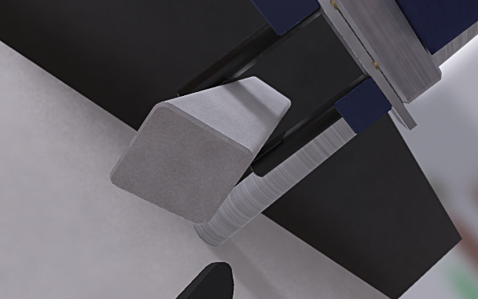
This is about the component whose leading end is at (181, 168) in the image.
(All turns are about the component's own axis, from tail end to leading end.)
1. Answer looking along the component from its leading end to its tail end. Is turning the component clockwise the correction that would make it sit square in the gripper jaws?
yes

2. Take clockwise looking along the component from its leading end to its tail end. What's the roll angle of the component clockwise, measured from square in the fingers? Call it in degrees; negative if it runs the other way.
-17

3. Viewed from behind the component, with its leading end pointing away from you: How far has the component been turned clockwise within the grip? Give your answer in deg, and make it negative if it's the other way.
17

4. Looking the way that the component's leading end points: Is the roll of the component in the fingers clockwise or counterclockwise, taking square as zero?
clockwise
